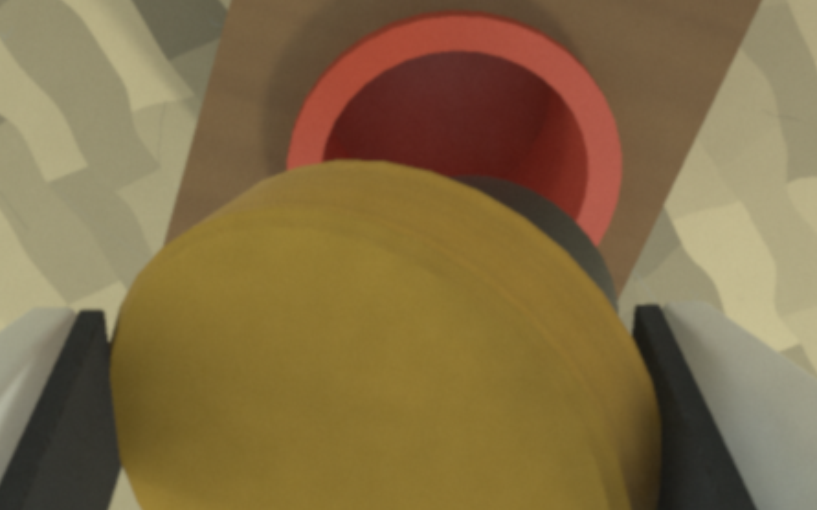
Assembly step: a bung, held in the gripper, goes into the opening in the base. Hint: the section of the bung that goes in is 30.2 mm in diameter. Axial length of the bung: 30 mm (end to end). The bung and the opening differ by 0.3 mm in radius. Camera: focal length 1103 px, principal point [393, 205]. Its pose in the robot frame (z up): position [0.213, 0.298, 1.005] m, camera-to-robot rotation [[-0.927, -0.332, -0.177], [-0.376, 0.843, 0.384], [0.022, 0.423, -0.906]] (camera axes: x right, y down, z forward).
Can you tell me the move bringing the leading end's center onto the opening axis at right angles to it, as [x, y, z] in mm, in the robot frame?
[1.7, -0.7, 0.0]
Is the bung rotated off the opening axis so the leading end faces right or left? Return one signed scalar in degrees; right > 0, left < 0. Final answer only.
26
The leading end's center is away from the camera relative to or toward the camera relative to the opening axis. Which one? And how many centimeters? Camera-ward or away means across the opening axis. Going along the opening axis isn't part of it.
Away, 0.15 cm
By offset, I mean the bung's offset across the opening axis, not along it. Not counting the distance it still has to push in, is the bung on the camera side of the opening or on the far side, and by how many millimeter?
On the far side, 1.5 mm.
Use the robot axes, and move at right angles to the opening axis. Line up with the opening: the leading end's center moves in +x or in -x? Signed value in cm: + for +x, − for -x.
0.17
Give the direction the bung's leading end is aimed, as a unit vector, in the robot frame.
[-0.42, -0.16, -0.89]
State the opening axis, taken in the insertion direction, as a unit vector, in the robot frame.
[0.00, 0.00, -1.00]
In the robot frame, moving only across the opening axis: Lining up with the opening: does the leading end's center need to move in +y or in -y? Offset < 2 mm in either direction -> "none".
none
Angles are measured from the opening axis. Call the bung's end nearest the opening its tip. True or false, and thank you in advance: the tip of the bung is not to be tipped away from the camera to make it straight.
True
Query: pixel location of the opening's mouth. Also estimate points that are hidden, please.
[454, 180]
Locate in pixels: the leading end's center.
[487, 300]
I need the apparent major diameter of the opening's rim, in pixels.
268 px
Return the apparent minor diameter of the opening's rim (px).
244 px
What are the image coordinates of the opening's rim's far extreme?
[476, 294]
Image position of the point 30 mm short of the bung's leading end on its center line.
[337, 484]
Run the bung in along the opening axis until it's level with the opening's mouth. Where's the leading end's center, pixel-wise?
[465, 189]
